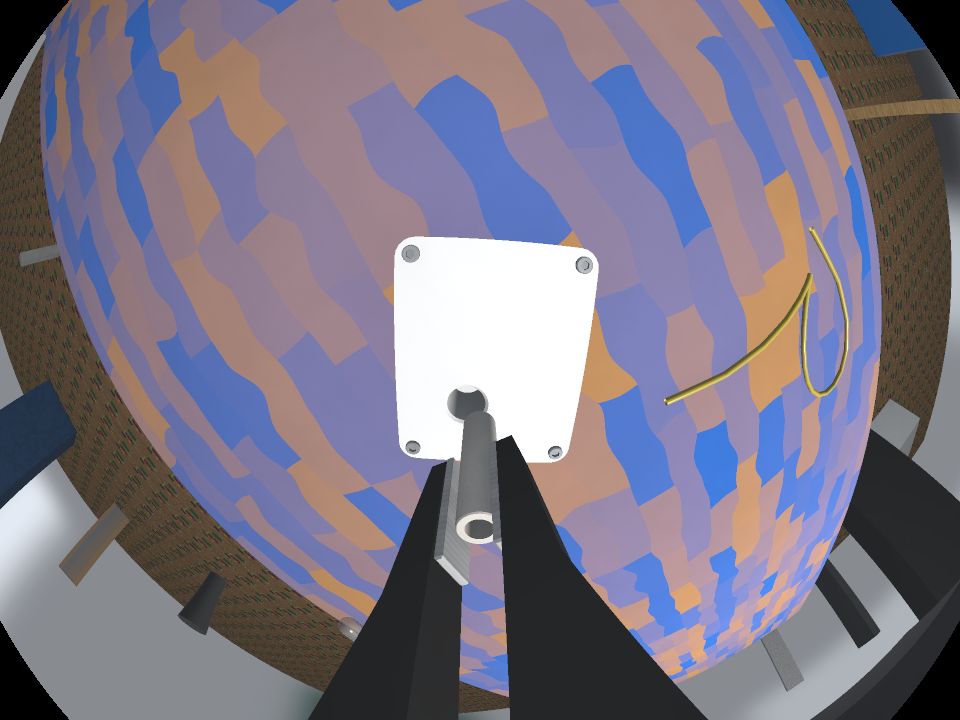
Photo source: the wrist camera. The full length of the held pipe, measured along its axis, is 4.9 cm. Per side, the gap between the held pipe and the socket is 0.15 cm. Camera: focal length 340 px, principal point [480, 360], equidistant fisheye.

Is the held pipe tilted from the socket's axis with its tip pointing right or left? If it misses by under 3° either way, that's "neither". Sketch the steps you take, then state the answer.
Tip at [479, 425]
30 mm back along its center line: [479, 478]
If it were straight, that would be at [481, 481]
The difference has a component of 1.7 px left
At about 3.7 px/mm, that's 1.7 / 3.7 = 0.5 mm
Its tail end leans asin(0.5 / 30) = 1° that way, so its tip points right
Answer: neither
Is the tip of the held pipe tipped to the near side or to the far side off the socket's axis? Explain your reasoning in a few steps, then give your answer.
If it were straight, the held pipe would be seen about 31° from end-on
It's seen about 29° from end-on
Its tail end leans 31 - 29 = 2° to the near side, so its tip points to the far side
Answer: far side
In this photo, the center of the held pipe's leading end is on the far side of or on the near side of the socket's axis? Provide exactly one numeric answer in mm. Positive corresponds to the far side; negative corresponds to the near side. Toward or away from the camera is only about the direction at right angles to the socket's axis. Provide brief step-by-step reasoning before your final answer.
Tip at [479, 425], socket at [466, 404]
Gap along the axis ≈ 7.4 mm
Pushed straight in, it lands at [479, 414]
Its miss has a component of 9.6 px to the far side
Scale that way ≈ 2.41 px/mm
Offset = 9.6 / 2.41 = 4.0 mm
Answer: +4.0
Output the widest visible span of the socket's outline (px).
39
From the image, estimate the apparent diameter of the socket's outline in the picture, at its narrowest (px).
34
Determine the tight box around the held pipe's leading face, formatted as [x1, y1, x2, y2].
[463, 411, 495, 438]
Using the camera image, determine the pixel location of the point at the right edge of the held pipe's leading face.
[495, 425]
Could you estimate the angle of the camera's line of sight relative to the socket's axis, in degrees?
28
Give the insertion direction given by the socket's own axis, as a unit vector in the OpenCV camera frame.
[-0.01, -0.35, 0.94]
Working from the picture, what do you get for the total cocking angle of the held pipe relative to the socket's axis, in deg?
2
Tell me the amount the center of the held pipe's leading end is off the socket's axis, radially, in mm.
6.3
